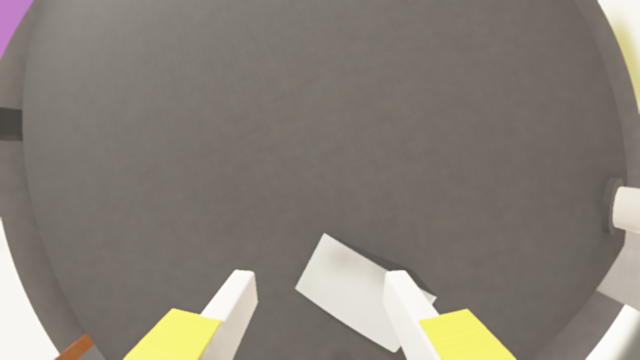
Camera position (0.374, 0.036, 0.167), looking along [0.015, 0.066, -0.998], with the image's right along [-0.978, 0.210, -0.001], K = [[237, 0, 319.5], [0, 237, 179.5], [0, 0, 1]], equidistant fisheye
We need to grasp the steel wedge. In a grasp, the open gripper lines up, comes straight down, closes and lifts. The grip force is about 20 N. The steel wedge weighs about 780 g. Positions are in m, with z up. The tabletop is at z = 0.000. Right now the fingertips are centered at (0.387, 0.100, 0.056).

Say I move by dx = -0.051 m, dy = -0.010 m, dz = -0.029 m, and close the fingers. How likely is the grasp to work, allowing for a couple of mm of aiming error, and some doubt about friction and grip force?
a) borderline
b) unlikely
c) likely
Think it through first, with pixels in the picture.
Open fingertips: (342, 236) and (441, 231)
Their height above the table: 0.027 m
Way in: clear.
Between the pads: nothing. They close 0.016 m to the side of it.
Answer: b

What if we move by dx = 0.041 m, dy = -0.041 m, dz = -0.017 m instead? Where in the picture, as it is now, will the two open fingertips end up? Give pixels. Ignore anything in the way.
(187, 220) and (293, 225)

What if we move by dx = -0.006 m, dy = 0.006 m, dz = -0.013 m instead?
(273, 283) and (388, 282)

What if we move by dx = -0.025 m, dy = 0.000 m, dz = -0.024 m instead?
(304, 263) and (411, 259)

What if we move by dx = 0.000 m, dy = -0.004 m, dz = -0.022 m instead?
(263, 265) and (374, 265)

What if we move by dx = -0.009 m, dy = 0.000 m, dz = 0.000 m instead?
(272, 285) and (399, 283)

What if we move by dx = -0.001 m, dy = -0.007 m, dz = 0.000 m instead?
(255, 275) and (384, 275)

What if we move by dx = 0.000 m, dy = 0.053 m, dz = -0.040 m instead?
(289, 318) and (378, 317)

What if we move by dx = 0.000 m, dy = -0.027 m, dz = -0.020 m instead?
(252, 231) and (368, 232)
